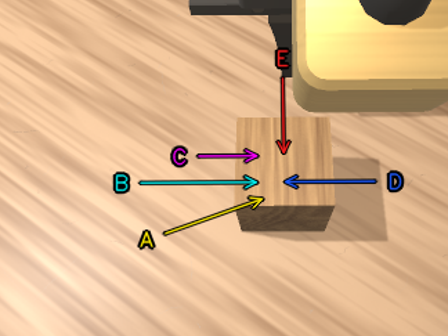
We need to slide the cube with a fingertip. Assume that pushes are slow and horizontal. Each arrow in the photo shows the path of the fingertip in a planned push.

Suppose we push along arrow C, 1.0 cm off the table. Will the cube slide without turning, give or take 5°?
No.
